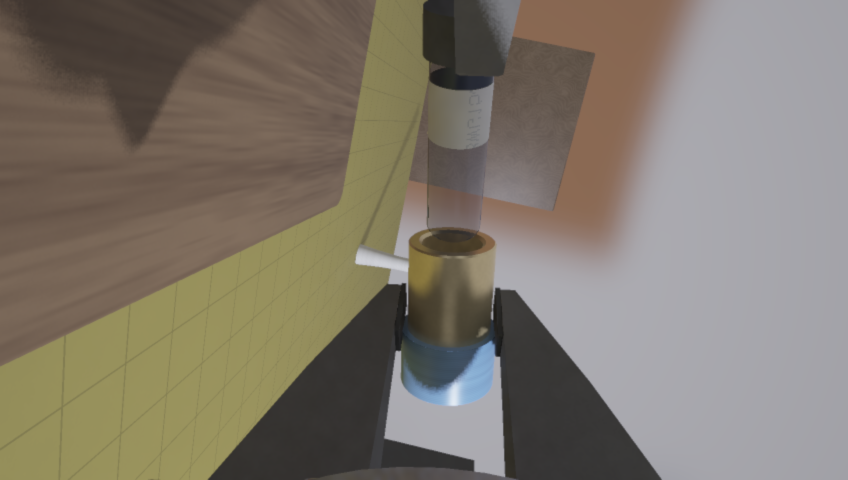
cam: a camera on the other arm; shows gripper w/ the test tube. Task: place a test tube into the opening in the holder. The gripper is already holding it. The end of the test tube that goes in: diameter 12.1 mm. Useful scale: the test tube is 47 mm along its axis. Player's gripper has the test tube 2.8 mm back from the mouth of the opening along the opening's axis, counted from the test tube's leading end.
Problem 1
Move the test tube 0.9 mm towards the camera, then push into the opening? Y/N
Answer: No. Tilt the test tube's rear end 18° away from the camera, pivoting on its tip. Then make that move, and push it straight in.
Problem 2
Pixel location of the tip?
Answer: [453, 227]
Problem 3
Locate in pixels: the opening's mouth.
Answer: [452, 240]
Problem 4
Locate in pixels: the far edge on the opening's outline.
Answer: [453, 230]
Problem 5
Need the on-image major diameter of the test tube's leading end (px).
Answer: 48
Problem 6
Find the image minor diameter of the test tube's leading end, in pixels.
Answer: 28
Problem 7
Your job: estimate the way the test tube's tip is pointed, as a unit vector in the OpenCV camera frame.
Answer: [-0.01, 0.79, 0.62]
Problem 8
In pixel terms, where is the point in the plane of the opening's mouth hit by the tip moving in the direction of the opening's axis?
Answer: [452, 239]
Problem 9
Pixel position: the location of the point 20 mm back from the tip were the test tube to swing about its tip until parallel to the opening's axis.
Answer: [457, 138]
